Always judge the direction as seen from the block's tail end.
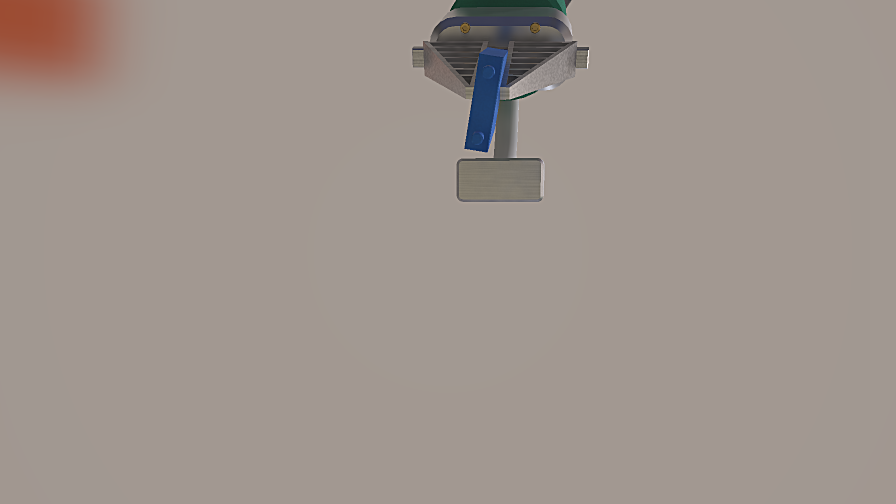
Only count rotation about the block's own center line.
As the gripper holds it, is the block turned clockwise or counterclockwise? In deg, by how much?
9° counterclockwise
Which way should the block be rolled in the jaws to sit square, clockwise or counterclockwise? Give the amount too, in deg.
9° clockwise
